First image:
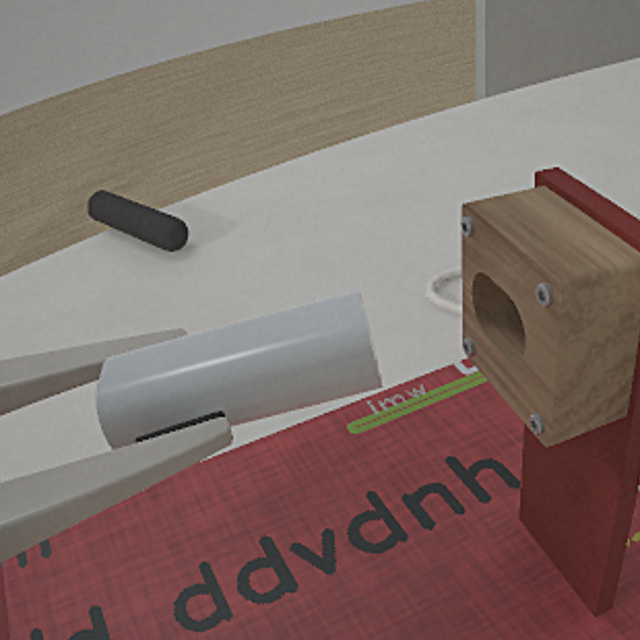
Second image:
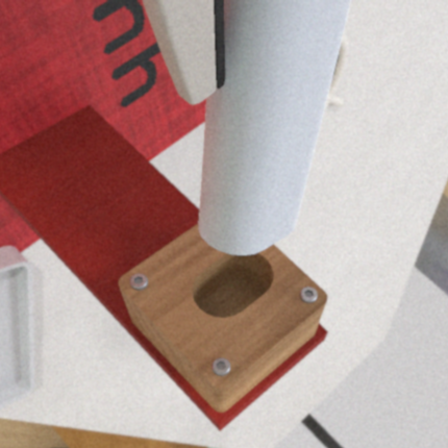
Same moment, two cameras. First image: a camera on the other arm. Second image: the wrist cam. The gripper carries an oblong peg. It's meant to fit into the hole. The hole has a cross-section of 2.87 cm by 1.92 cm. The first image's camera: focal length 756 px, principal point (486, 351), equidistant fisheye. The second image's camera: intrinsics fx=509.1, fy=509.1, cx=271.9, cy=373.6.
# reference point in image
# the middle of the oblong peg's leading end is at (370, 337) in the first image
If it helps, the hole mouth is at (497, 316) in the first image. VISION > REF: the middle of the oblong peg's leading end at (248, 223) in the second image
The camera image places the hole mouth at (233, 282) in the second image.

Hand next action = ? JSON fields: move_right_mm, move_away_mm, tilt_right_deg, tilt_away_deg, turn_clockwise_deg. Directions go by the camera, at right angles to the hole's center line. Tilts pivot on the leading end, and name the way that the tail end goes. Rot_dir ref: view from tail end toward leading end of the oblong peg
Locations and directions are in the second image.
{"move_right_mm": -3.6, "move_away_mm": 3.4, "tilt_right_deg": -5, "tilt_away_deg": -15, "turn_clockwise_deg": 3}

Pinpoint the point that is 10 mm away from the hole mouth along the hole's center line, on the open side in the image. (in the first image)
(463, 327)

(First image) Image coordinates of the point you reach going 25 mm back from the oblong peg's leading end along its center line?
(271, 363)

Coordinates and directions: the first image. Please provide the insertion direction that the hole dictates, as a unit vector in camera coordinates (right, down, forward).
[0.88, -0.28, 0.39]

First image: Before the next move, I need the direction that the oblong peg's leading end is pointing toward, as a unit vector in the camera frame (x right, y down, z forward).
[0.96, -0.25, 0.12]

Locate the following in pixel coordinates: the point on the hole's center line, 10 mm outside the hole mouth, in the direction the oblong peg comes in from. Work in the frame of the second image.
(233, 265)

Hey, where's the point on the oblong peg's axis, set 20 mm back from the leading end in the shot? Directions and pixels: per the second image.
(260, 149)

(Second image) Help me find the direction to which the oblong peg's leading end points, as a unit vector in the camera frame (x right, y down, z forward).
[-0.17, 0.59, 0.79]

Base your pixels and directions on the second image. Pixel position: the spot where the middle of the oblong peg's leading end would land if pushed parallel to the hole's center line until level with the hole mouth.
(244, 292)

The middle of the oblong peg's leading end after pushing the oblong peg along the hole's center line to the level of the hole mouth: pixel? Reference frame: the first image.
(497, 300)

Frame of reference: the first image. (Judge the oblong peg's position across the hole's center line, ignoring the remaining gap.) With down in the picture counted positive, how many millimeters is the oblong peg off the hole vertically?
-4 mm
